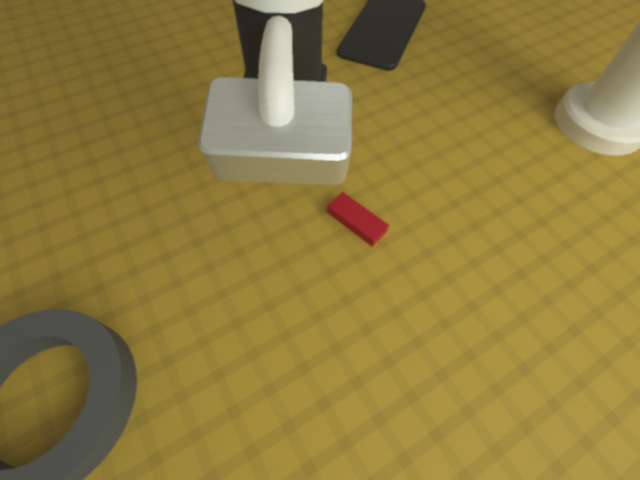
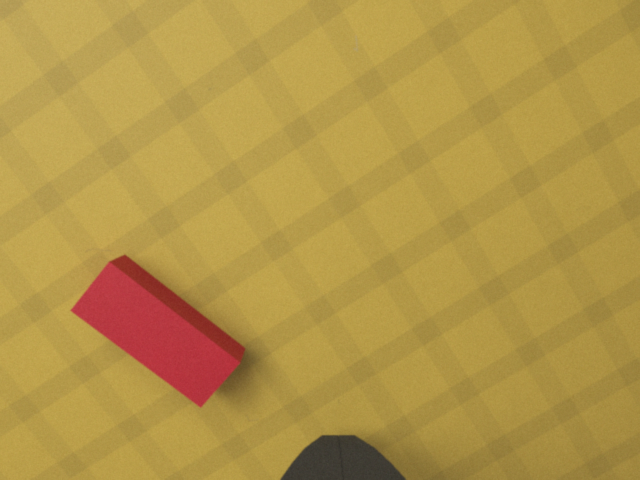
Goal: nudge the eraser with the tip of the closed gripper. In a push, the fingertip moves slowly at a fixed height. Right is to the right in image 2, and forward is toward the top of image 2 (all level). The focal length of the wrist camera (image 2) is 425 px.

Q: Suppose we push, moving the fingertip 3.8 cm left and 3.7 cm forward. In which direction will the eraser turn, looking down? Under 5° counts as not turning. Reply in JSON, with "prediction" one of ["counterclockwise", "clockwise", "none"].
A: {"prediction": "counterclockwise"}

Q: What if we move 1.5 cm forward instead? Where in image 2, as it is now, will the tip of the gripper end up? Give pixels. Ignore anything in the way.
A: (338, 399)

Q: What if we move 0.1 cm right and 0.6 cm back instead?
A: (341, 453)

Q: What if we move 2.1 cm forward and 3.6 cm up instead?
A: (346, 449)
